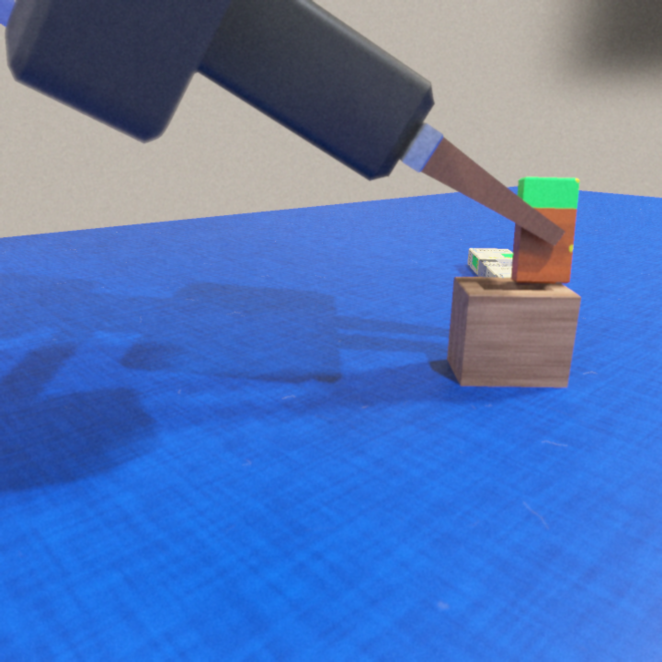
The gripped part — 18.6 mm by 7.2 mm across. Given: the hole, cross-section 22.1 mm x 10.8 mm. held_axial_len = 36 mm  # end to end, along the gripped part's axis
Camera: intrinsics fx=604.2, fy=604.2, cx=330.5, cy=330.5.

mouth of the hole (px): [514, 285]
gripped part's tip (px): [539, 282]
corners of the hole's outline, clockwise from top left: [478, 281], [540, 282], [551, 290], [486, 289]
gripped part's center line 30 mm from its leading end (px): [547, 195]
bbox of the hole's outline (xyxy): [478, 281, 551, 290]
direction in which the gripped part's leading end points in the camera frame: [-0.02, 0.98, 0.19]
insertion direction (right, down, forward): [-0.02, 0.95, 0.32]
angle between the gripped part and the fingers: 60.6 deg
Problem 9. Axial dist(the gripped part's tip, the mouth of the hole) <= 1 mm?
yes
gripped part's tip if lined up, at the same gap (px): [514, 284]
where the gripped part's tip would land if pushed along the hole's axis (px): [539, 284]
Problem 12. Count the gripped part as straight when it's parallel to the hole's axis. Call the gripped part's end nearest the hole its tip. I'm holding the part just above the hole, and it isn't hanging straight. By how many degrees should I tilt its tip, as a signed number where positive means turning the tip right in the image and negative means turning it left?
-2.2°
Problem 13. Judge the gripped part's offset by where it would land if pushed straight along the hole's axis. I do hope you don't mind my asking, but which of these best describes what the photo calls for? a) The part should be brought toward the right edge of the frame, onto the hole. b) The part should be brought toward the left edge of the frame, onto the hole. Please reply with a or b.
b
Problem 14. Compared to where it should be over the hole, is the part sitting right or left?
right
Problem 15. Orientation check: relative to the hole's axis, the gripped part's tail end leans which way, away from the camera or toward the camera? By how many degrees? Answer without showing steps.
away, 7.8 deg
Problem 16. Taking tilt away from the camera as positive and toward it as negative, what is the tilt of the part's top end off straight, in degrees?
+7.8°
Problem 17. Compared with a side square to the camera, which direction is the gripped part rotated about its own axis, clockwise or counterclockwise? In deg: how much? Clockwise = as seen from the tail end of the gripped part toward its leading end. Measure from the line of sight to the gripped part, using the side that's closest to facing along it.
counterclockwise, 19.6 deg
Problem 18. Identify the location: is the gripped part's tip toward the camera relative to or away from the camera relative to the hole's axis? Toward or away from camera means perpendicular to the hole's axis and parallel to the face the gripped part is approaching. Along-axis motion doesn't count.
away
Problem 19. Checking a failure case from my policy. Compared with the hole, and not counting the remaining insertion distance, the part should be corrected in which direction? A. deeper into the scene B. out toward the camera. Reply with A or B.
B
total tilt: 8.1 deg
